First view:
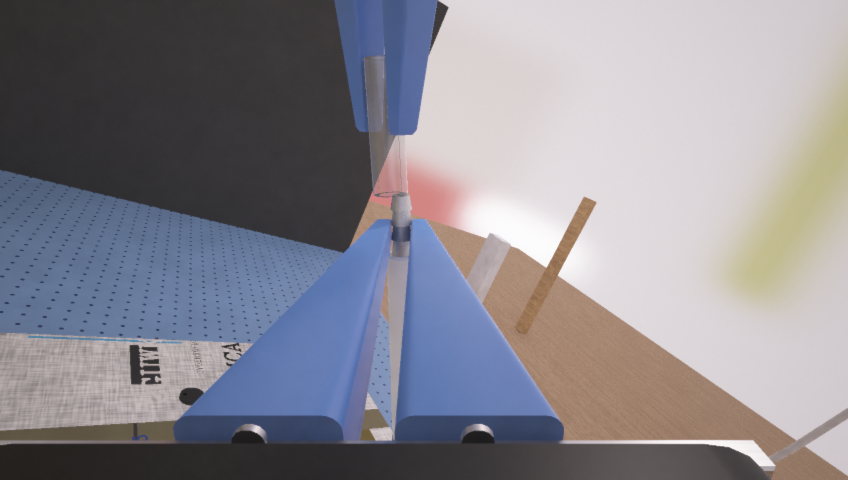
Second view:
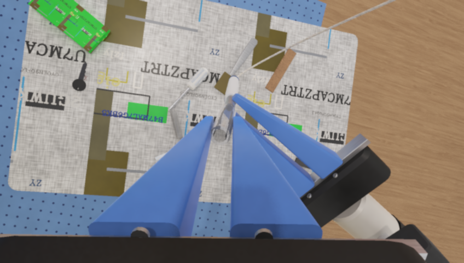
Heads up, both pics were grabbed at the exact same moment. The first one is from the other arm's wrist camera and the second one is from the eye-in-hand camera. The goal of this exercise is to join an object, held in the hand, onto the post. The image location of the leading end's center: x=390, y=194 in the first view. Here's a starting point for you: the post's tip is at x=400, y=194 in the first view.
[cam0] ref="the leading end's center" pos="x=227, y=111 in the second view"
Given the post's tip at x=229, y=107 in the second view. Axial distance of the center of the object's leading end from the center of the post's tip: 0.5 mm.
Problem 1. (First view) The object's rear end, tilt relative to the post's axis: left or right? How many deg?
2° left
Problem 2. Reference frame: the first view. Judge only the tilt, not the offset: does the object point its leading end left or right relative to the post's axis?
right
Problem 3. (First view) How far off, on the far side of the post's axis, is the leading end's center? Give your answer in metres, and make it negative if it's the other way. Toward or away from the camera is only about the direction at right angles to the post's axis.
-0.001
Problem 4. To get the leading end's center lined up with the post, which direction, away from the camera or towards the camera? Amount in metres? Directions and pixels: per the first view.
0.001 m away
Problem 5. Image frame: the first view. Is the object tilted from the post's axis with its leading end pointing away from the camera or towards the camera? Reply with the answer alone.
towards
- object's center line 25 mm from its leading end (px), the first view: x=386, y=131
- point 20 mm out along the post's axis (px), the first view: x=399, y=145
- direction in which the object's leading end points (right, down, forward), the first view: [0.04, 0.97, 0.25]
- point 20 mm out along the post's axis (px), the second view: x=228, y=114
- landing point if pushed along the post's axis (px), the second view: x=227, y=111
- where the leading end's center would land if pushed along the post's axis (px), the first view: x=390, y=195
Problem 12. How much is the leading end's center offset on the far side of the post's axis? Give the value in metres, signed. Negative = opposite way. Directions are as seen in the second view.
0.004
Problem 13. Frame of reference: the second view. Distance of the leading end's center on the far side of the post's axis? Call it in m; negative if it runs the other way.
0.004
